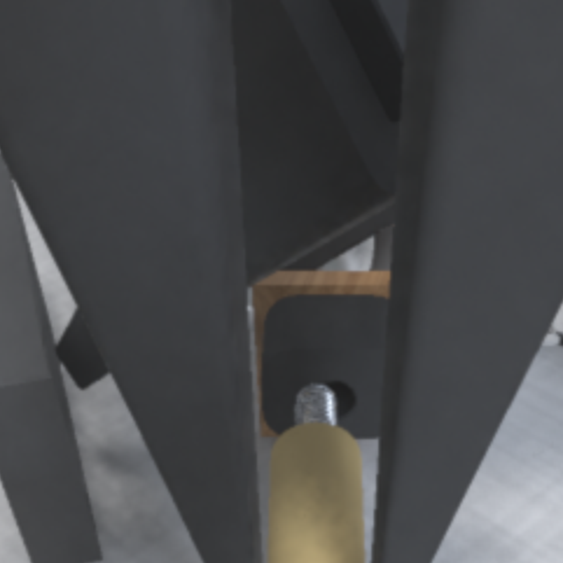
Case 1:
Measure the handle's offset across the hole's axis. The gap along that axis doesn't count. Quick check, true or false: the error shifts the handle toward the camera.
True

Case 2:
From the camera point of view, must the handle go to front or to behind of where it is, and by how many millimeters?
To behind, 2.1 mm

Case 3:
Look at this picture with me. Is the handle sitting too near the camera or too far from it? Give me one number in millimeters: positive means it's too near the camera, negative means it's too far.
+2.1 mm

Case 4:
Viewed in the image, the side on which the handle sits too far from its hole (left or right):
Left

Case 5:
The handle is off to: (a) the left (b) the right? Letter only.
a
